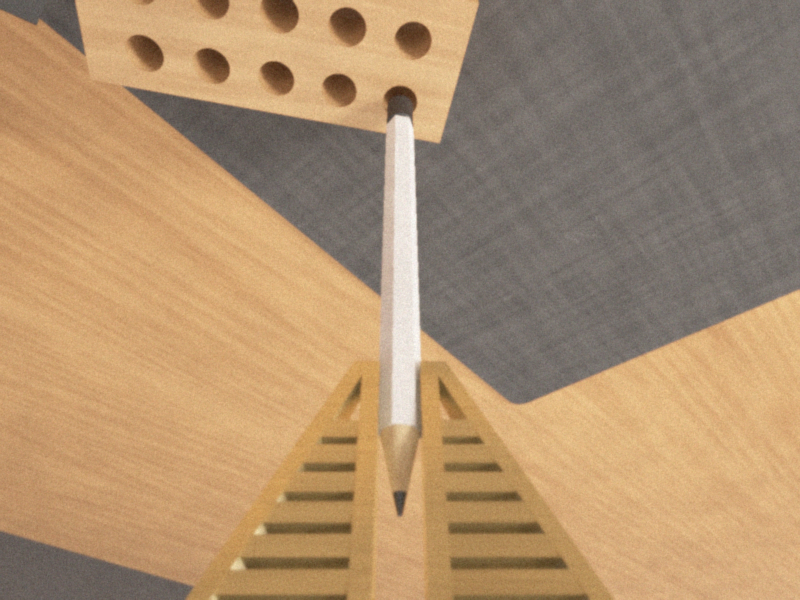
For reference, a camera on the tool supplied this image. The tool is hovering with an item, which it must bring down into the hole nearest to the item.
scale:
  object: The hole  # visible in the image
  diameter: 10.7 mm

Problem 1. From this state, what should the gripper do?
It's lined up and straight, so slide it straight in.
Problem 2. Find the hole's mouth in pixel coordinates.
[399, 102]
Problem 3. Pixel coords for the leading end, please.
[399, 105]
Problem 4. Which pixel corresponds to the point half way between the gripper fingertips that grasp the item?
[399, 370]
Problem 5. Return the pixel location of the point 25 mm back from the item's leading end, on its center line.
[399, 149]
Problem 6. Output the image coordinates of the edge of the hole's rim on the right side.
[417, 102]
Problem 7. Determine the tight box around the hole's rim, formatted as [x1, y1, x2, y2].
[382, 85, 417, 118]
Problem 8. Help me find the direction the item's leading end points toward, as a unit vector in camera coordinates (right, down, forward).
[0.00, -0.72, 0.70]
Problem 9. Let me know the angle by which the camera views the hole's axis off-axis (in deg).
26.8
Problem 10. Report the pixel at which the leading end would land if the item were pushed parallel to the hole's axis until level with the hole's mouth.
[399, 103]
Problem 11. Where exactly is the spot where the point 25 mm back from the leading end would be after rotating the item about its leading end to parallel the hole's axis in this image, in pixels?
[399, 149]
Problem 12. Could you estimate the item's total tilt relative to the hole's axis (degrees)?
0.0
